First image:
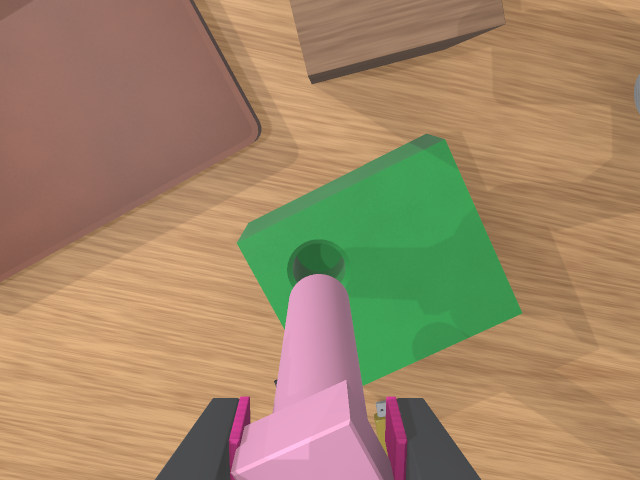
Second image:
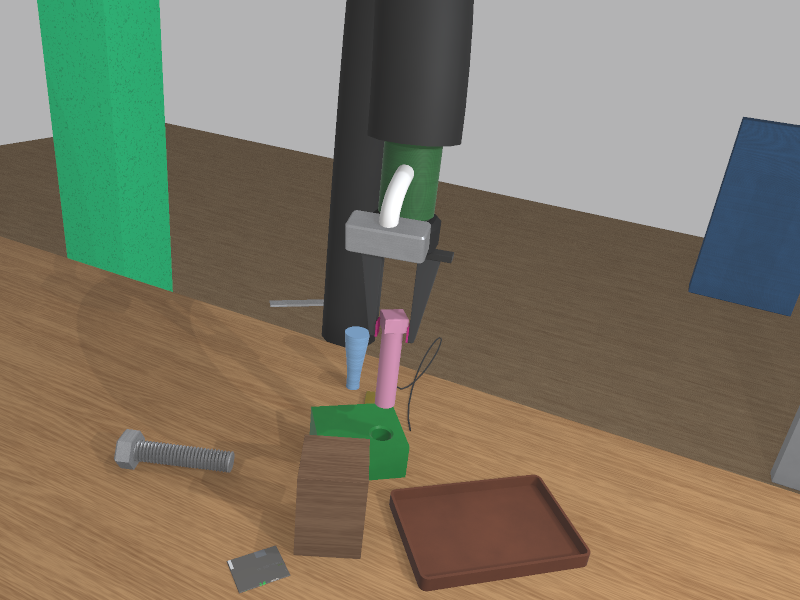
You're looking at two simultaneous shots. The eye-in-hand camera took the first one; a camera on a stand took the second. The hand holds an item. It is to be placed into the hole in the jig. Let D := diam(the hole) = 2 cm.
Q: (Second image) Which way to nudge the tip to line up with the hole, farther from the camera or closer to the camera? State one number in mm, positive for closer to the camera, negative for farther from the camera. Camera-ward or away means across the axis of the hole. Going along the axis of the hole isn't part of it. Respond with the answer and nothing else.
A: 0
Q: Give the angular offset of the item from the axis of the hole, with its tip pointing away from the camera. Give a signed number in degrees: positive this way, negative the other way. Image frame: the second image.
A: 0.0
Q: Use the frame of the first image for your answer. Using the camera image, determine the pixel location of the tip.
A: (319, 303)
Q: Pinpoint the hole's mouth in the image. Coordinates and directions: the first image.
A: (319, 270)
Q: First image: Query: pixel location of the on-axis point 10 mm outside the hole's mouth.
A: (319, 278)
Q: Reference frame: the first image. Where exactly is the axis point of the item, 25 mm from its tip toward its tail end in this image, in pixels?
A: (319, 333)
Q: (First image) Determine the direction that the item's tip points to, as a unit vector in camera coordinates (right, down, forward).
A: [0.00, -0.24, 0.97]
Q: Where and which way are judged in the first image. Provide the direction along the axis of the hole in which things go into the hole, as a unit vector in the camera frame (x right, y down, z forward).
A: [0.00, -0.24, 0.97]
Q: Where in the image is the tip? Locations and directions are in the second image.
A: (384, 402)
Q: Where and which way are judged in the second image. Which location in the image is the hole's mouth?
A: (381, 433)
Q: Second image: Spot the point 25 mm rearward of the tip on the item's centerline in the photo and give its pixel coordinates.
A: (387, 380)
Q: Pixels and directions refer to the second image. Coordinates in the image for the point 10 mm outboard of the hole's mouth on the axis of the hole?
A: (382, 424)
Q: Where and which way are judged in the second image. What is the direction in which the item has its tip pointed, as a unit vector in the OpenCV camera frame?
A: [-0.10, 0.90, 0.42]
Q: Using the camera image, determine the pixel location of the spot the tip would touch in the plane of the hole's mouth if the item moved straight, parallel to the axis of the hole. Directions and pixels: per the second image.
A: (381, 432)
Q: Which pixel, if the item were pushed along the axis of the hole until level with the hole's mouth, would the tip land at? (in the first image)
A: (319, 271)
